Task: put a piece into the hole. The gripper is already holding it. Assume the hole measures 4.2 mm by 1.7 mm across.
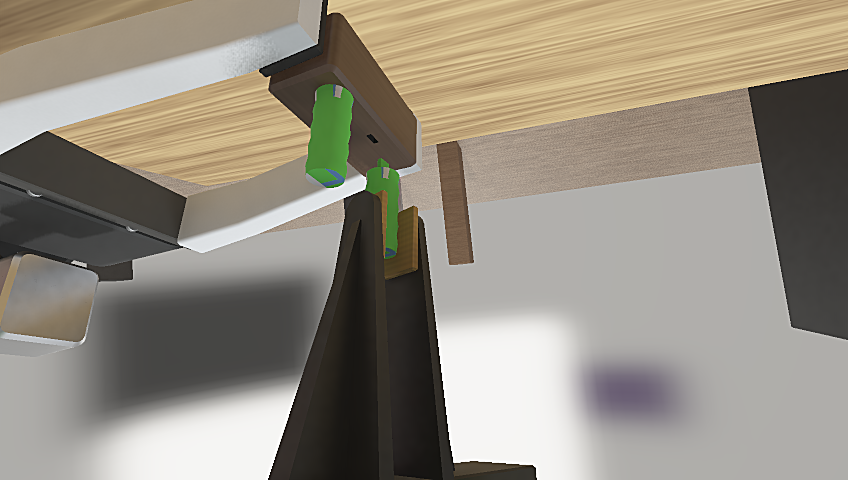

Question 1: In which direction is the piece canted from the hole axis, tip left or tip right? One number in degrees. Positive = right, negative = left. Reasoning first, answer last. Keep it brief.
Tip at [383, 161]
10 mm back along its center line: [382, 193]
If it were straight, that would be at [381, 193]
The difference has a component of 0.1 px right
At about 3.76 px/mm, that's 0.1 / 3.76 = 0.0 mm
Its back end leans asin(0.0 / 10) = 0° that way
Final answer: 0

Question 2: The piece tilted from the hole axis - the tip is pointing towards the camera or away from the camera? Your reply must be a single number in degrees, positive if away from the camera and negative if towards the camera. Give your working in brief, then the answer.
Tip at [383, 161]
10 mm back along its center line: [382, 193]
If it were straight, that would be at [381, 193]
The difference has a component of 0.6 px towards the camera
At about 1.78 px/mm, that's 0.6 / 1.78 = 0.3 mm
Its back end leans asin(0.3 / 10) = 2° that way, so its tip points away from the camera
Final answer: 2

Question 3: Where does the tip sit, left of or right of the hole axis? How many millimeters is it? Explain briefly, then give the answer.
Tip at [383, 161], hole at [372, 138]
Gap along the axis ≈ 6.8 mm
Pushed straight in, it lands at [384, 141]
Its miss has a component of 12.2 px right
Scale that way ≈ 3.57 px/mm
Offset = 12.2 / 3.57 = 3.4 mm
Final answer: 3.4 mm right

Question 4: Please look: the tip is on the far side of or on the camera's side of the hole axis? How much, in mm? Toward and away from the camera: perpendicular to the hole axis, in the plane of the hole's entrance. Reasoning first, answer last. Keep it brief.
Tip at [383, 161], hole at [372, 138]
Gap along the axis ≈ 6.8 mm
Pushed straight in, it lands at [384, 141]
Its miss has a component of 1.4 px away from the camera
Scale that way ≈ 2.11 px/mm
Offset = 1.4 / 2.11 = 0.7 mm
Final answer: 0.7 mm to the far side
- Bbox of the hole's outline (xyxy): [365, 133, 378, 143]
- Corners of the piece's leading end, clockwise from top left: [377, 159], [381, 157], [389, 164], [385, 165]
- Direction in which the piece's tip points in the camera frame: [0.00, -0.91, 0.41]
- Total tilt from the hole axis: 2°
